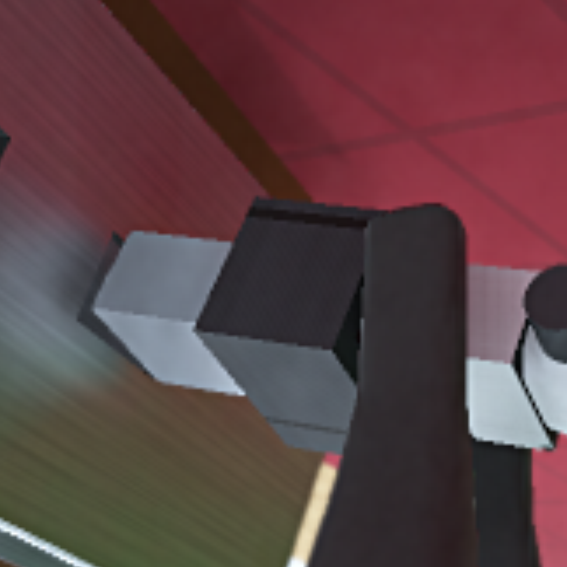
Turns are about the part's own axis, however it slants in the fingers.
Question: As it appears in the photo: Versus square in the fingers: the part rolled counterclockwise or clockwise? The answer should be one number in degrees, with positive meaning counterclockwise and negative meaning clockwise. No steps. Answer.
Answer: 0
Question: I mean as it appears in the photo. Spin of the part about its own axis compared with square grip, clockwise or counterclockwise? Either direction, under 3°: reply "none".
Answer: none
